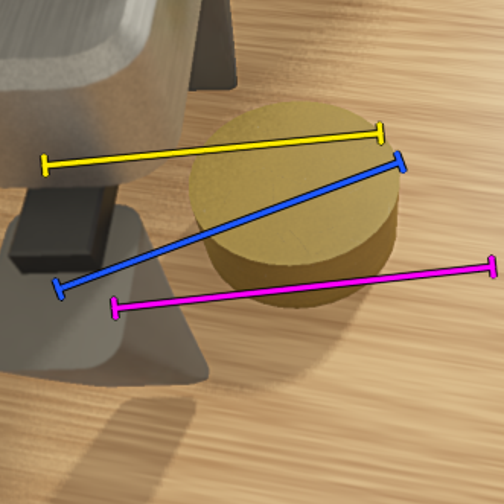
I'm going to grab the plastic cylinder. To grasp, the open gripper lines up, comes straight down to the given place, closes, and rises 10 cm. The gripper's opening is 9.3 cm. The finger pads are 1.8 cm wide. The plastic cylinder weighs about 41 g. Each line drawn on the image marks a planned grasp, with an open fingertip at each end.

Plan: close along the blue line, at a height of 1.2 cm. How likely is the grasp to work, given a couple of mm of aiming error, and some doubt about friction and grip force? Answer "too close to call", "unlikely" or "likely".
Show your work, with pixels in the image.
Open fingertips: (58, 289) and (400, 161)
Way in: clear.
The fingers overlap it by 0.9 cm from their tips.
Width at the pads: 5.2 cm
Once gripped, the pads press on it head-on.
Weight: about 41 g
Center of mass: (298, 201), 0.0 cm horizontally from the middle of where it's gripped
The pads can hold that.
Answer: likely
